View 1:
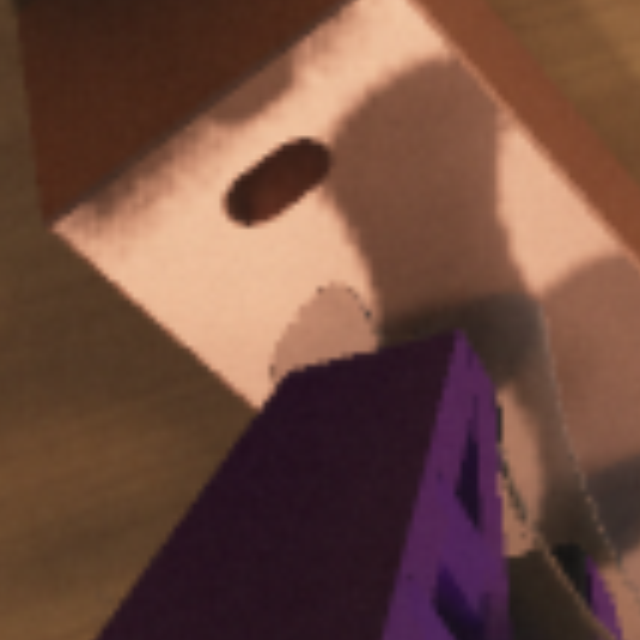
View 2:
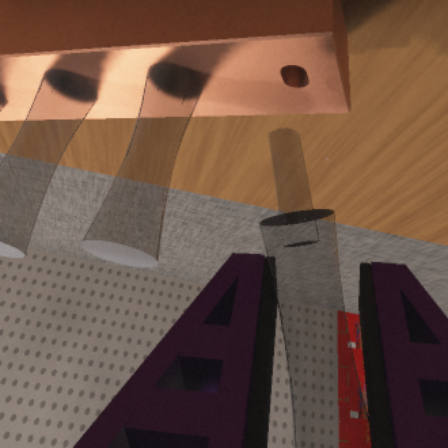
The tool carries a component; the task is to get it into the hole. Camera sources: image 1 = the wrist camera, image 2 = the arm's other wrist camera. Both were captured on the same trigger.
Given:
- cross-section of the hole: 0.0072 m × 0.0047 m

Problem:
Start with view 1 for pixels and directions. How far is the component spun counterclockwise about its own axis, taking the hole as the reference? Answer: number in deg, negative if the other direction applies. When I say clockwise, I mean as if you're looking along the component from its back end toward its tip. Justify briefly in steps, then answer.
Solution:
Across its tip, its midline runs from (281, 388) to (350, 286)
Matched to the hole, that would run from (272, 381) to (358, 293)
So it's rolled about 14° counterclockwise
So: 14
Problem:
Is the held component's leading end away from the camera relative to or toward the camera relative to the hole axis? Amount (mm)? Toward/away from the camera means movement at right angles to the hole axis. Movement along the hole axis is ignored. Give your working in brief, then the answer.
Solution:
View 1: tip at (315, 337), hole at (277, 182)
View 2: tip at (283, 133), hole at (294, 76)
Let g be the gap along the axis, d the offset away from view 1's camera, and s the offset to the right in view 1
s ≈ -0.3 mm
In view 1 it looks 8.4 mm out along the axis: 0.72 g + 0.7 d = 8.4
In view 2 it looks -1.1 mm across the axis (right is positive): -0.99 d - 0.12 s = -1.1
Solving: g = 10.6 mm, d = 1.1 mm
So: Away, 1.1 mm
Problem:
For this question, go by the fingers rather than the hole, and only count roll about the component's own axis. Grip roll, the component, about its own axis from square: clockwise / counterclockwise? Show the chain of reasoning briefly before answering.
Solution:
Across its tip, its midline runs from (281, 388) to (350, 286)
Square in the fingers, that would run from (267, 375) to (362, 299)
So it's rolled about 22° counterclockwise
So: Counterclockwise
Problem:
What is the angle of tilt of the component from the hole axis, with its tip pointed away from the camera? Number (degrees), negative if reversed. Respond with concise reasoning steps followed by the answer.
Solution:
Tip at (315, 337)
10 mm back along its center line: (370, 443)
If it were straight, that would be at (360, 495)
The difference has a component of 35.3 px toward the camera
At about 13.24 px/mm, that's 35.3 / 13.24 = 2.7 mm
Its back end leans asin(2.7 / 10) = 16° that way, so its tip points away from the camera
So: 16
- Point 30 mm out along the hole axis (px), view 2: (279, 293)
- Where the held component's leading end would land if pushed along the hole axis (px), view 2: (288, 74)
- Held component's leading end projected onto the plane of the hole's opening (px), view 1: (276, 197)
